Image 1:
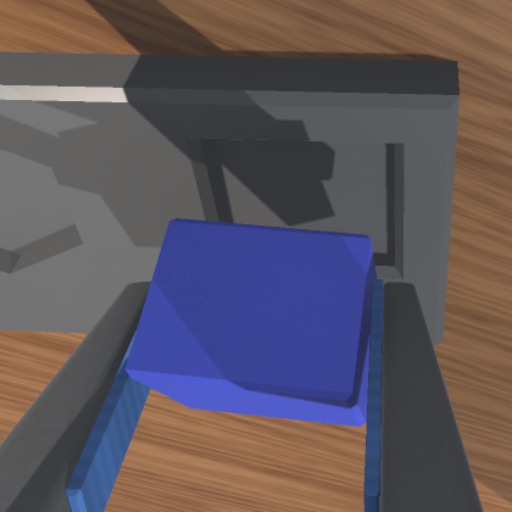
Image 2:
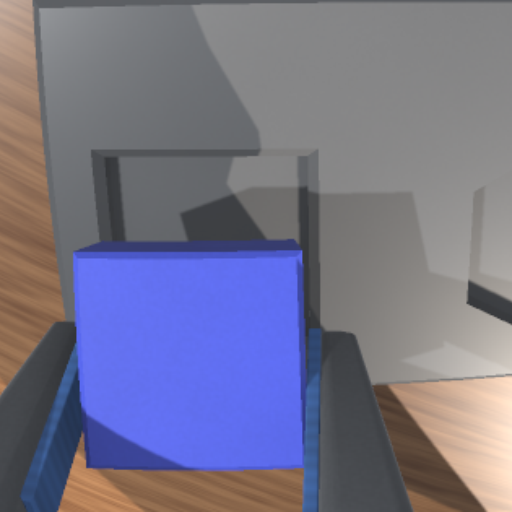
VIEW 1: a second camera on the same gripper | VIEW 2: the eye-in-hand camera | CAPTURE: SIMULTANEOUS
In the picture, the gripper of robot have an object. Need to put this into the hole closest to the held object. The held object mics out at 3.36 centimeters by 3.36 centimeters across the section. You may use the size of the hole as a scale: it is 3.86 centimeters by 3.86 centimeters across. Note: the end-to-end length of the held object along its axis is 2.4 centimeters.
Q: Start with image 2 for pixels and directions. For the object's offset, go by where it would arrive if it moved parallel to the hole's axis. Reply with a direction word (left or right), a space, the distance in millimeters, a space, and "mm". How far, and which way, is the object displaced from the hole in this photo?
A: right 2.2 mm
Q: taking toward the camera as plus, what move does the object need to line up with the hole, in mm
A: +7.5 mm
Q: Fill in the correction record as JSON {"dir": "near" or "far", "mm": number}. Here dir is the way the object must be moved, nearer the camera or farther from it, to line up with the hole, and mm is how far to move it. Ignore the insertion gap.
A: {"dir": "near", "mm": 7.5}
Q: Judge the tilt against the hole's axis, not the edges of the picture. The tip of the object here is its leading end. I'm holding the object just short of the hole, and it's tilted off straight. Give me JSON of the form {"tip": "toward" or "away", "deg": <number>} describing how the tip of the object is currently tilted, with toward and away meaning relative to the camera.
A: {"tip": "away", "deg": 20}
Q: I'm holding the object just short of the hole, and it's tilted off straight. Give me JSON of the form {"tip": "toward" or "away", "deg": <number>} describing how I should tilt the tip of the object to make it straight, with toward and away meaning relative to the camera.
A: {"tip": "toward", "deg": 20}
